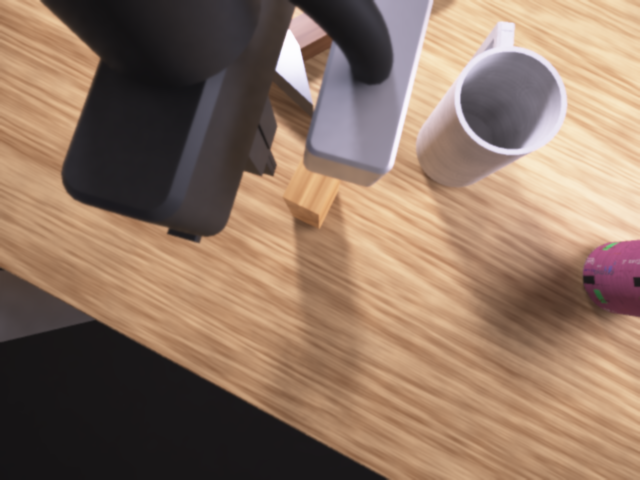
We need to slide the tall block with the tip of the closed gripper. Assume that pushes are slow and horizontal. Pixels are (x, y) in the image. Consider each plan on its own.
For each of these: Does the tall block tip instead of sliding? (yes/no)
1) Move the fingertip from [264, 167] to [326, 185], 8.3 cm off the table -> yes
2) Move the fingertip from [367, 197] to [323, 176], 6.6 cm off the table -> yes
